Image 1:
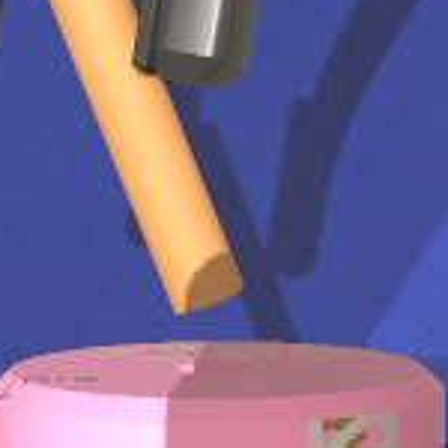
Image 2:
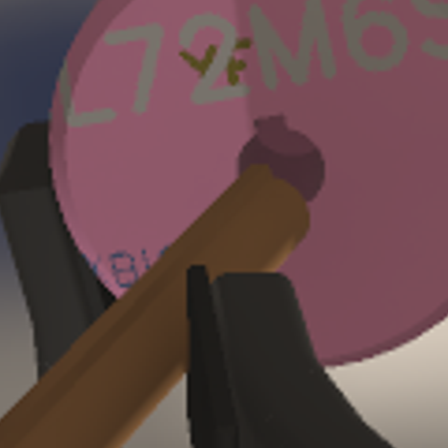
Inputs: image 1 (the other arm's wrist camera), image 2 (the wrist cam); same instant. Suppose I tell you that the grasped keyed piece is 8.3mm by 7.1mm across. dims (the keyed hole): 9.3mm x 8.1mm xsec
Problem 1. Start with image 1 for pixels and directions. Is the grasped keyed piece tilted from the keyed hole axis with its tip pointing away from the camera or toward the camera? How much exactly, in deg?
4 deg away
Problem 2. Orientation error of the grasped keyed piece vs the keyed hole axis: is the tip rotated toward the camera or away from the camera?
away
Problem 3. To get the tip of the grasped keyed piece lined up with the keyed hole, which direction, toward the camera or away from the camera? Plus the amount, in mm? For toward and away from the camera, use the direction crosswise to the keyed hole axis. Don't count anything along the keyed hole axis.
1.4 mm away
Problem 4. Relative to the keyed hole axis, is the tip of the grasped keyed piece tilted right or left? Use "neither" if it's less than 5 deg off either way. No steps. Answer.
right
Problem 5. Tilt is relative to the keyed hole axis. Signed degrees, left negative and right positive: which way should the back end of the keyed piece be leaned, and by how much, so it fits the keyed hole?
+21°
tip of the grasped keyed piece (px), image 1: (209, 301)
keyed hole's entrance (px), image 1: (214, 367)
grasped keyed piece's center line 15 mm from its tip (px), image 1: (151, 153)
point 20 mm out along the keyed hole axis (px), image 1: (213, 159)
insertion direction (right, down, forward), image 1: [0.00, 0.99, 0.12]
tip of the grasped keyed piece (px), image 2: (274, 210)
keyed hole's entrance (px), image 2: (280, 169)
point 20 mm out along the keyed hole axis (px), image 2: (262, 254)
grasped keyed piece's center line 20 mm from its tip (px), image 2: (171, 322)
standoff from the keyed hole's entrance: 6.6 mm
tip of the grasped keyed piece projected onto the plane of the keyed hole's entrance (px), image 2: (279, 184)
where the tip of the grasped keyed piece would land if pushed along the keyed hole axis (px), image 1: (210, 369)
